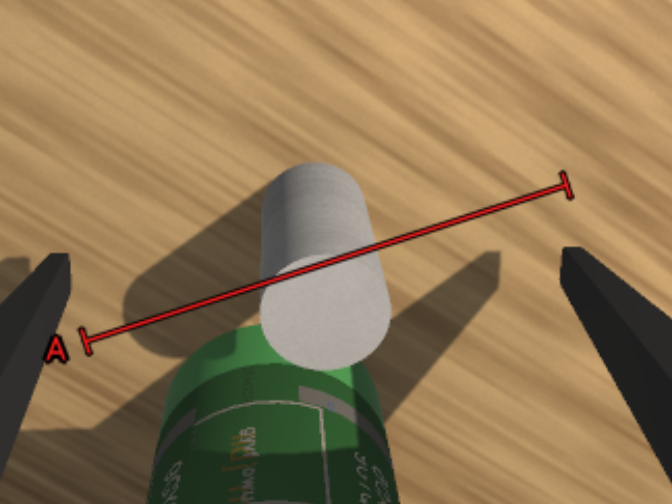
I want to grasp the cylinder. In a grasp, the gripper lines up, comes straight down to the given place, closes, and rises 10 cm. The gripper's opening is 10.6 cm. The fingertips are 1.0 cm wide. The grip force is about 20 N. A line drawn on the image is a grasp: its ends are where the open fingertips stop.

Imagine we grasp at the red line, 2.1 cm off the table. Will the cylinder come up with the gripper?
Yes
